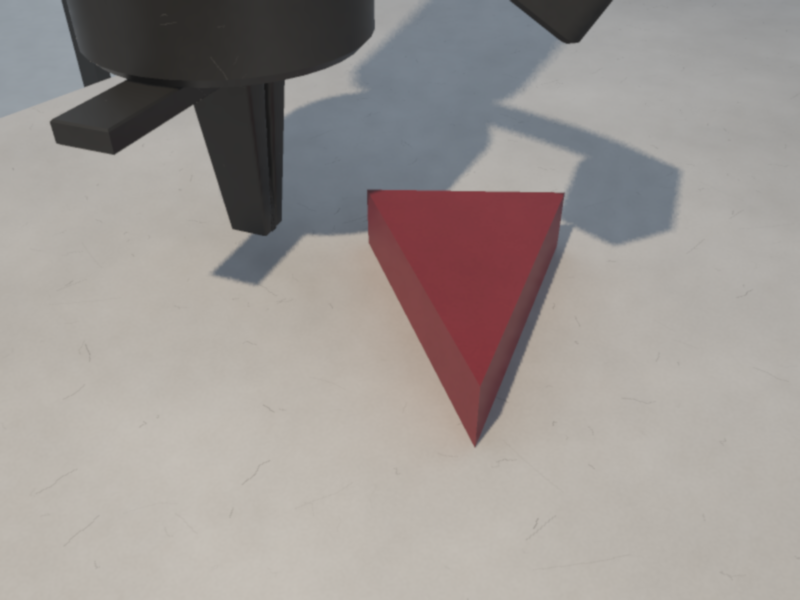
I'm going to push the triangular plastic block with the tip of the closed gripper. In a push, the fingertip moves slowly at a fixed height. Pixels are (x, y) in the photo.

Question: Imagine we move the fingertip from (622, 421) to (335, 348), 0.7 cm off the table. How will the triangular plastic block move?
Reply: It slides, and turns clockwise by about 45° (seen from above).
